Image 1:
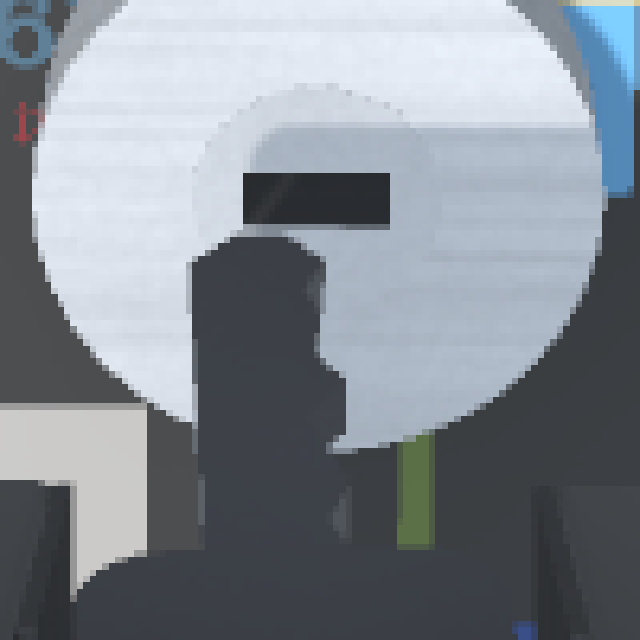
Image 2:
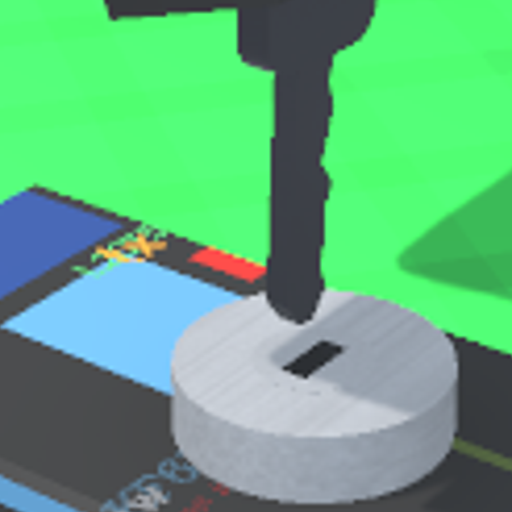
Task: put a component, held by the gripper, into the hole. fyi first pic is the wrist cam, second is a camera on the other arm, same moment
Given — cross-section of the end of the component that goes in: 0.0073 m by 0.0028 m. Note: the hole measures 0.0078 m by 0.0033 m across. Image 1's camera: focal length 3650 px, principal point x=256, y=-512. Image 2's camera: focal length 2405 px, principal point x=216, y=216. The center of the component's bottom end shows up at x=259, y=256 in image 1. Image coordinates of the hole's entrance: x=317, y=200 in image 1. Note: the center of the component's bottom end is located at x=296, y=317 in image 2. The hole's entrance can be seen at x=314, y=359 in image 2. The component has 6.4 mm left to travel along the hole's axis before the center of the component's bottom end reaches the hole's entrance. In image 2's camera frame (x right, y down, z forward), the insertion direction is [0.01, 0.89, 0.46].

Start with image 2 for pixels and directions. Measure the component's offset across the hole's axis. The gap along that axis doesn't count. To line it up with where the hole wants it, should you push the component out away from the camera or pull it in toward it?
Push out
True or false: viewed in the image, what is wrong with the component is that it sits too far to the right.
False
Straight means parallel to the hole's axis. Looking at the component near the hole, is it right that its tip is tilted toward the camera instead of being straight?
Yes
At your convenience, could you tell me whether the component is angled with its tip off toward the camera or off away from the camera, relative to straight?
Toward
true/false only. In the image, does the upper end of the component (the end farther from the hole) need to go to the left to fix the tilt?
true
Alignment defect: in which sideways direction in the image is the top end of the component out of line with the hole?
Right
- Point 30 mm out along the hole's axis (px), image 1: x=318, y=519
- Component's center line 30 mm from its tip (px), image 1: x=288, y=596
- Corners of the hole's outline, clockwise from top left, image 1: x=244, y=172, x=391, y=173, x=390, y=228, x=244, y=227
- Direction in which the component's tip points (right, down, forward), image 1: [-0.04, -0.29, 0.96]
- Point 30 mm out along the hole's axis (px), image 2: x=316, y=102
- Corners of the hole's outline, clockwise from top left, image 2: x=279, y=369, x=322, y=339, x=347, y=348, x=305, y=379
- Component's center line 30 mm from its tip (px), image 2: x=307, y=47
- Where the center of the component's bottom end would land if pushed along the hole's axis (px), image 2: x=296, y=370
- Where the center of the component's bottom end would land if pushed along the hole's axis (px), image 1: x=261, y=196
